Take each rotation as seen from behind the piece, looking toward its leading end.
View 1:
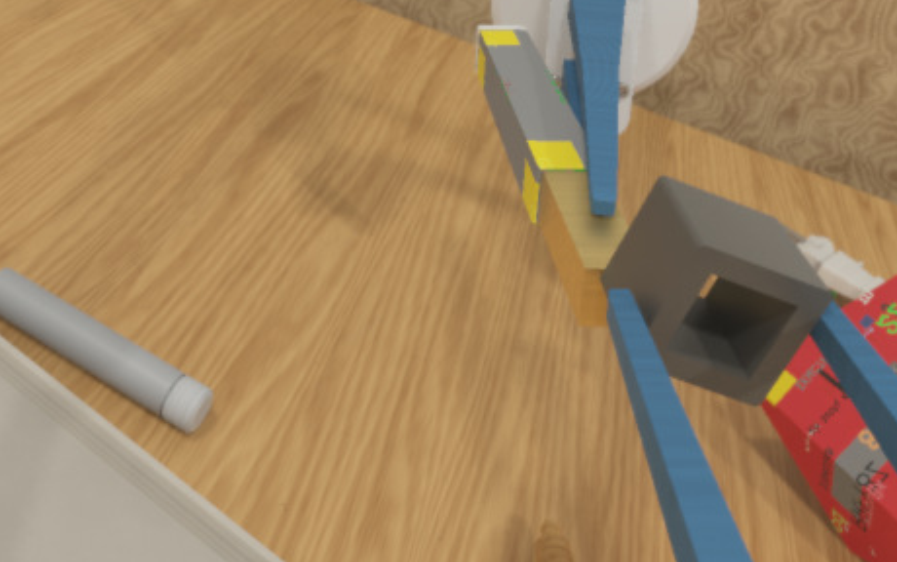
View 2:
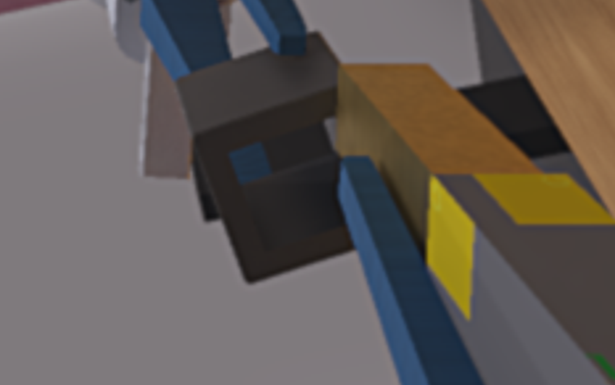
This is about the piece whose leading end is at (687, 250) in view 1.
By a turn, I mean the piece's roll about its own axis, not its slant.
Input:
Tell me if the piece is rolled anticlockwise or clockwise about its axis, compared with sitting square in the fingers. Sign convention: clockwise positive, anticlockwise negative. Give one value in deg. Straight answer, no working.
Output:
23

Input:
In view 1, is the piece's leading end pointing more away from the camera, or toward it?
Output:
Away
